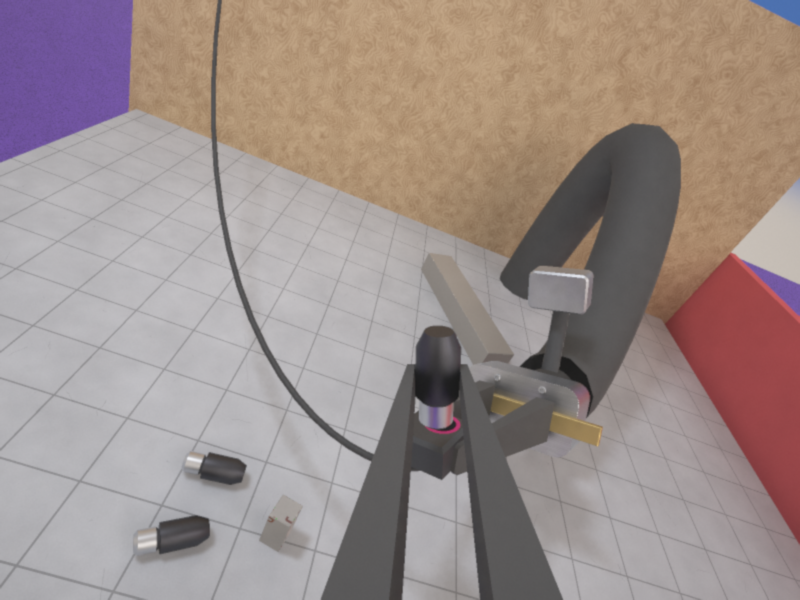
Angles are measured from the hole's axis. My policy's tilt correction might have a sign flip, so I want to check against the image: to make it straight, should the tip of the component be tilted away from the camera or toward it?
The tip should be tilted toward the camera.
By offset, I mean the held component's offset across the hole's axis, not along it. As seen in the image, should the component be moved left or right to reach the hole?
Right
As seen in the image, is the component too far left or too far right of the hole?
Too far left
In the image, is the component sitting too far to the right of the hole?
No
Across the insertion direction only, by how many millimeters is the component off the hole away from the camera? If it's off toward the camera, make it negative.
-35.4 mm
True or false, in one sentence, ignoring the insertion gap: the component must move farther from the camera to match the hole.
True, it must move farther from the camera.
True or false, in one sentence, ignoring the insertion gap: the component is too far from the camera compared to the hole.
False, it is not too far from the camera.
